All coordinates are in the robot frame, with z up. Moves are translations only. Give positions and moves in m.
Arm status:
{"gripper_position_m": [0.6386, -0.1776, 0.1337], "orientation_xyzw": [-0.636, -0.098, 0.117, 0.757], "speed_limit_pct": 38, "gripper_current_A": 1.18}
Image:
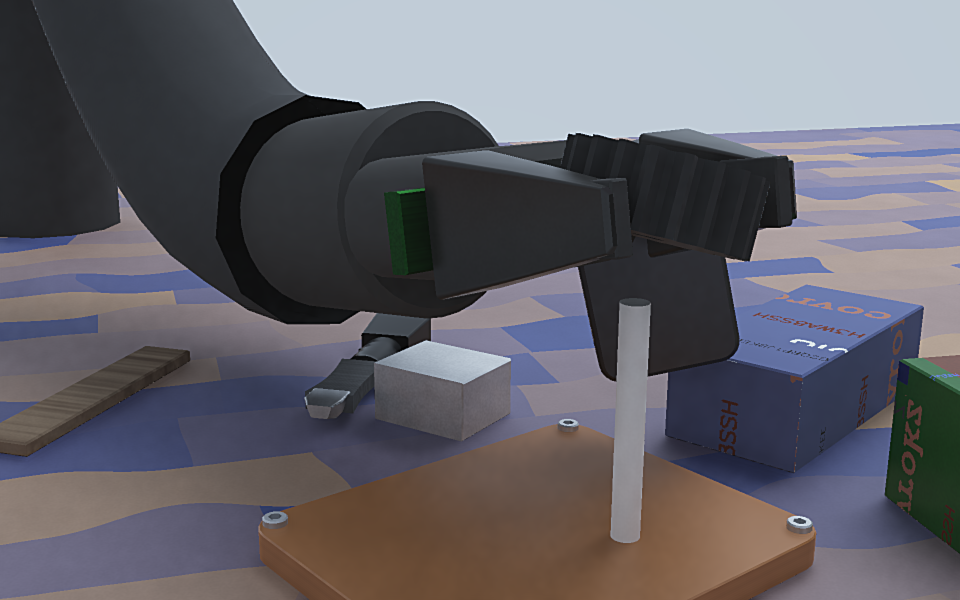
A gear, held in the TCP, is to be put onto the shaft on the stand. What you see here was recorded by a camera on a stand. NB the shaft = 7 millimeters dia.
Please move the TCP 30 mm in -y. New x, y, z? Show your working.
Now at [0.6386, -0.1776, 0.1337]
Move by [0.0000, -0.0300, 0.0000]
x: 0.6386 + 0.0000 = 0.6386
y: -0.1776 - 0.0300 = -0.2076
z: 0.1337 + 0.0000 = 0.1337
Final answer: [0.6386, -0.2076, 0.1337]

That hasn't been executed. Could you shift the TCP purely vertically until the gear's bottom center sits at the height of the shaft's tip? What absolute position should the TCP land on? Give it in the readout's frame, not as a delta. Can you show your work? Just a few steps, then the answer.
Now at [0.6386, -0.1776, 0.1337]
Move by [0.0000, 0.0000, -0.0157]
x: 0.6386 + 0.0000 = 0.6386
y: -0.1776 + 0.0000 = -0.1776
z: 0.1337 - 0.0157 = 0.1180
Final answer: [0.6386, -0.1776, 0.1180]

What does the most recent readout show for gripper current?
1.18 A
